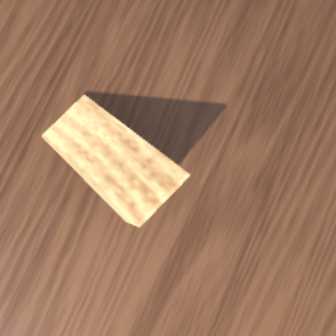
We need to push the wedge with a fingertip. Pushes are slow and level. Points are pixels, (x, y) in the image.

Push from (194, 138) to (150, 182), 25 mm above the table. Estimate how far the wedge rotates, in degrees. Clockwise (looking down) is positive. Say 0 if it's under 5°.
20
